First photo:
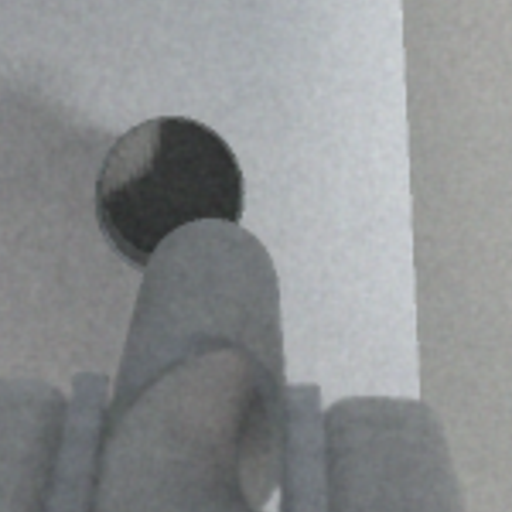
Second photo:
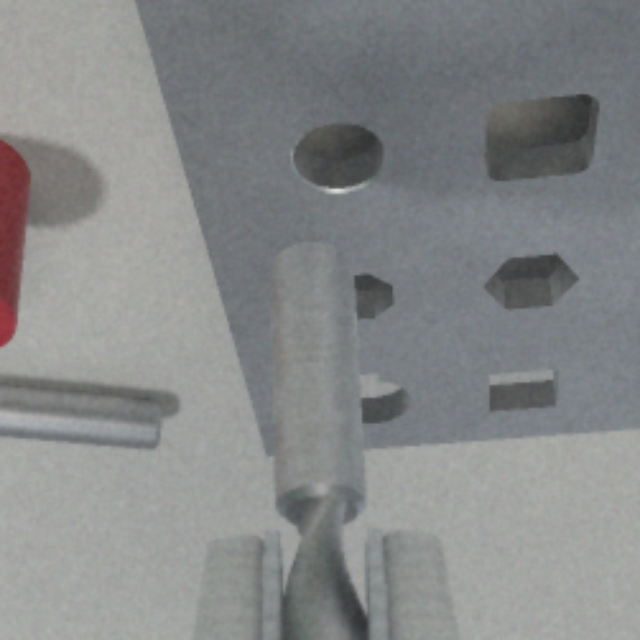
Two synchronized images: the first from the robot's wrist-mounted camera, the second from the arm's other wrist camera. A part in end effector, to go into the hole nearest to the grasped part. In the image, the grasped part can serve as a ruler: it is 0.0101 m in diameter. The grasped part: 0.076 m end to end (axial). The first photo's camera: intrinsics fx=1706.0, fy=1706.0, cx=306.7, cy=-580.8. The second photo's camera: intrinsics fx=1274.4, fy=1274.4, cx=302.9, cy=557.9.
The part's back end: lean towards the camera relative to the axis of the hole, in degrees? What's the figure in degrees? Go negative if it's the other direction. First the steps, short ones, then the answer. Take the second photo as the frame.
If it were straight, the part would be seen about 51° from end-on
It's seen about 52° from end-on
Its back end leans 52 - 51 = 1° further from the camera, so its leading end points nearer to the camera
So: -1
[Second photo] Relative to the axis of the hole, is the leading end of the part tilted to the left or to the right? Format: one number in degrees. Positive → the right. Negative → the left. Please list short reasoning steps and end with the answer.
Leading end at (311, 262)
30 mm back along its center line: (319, 480)
If it were straight, that would be at (317, 479)
The difference has a component of 2.3 px to the right
At about 9.01 px/mm, that's 2.3 / 9.01 = 0.3 mm
Its back end leans asin(0.3 / 30) = 1° that way, so its leading end points to the left
So: -1
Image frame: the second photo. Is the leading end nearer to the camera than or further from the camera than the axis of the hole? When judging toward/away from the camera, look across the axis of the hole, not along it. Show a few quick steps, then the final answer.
Leading end at (311, 262), hole at (338, 159)
Gap along the axis ≈ 18.8 mm
Pushed straight in, it lands at (309, 144)
Its miss has a component of 16.1 px nearer to the camera
Scale that way ≈ 5.61 px/mm
Offset = 16.1 / 5.61 = 2.9 mm
So: nearer
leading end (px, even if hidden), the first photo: (209, 290)
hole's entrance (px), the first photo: (169, 195)
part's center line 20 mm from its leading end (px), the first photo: (203, 367)
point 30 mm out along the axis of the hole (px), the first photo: (153, 282)
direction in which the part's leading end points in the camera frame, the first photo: [-0.03, 0.26, 0.97]
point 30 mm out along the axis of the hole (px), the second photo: (346, 351)
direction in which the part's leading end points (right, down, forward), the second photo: [-0.03, -0.91, 0.42]
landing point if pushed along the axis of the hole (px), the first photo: (212, 234)
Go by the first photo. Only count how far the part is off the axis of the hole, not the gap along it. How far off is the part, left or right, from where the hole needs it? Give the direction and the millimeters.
3.6 mm right
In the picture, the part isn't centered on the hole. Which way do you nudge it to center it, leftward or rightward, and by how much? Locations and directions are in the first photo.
Leftward, 3.6 mm
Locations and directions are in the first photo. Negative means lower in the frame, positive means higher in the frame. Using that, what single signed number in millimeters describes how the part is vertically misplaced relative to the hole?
-3.0 mm
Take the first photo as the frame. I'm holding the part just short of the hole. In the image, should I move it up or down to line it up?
up
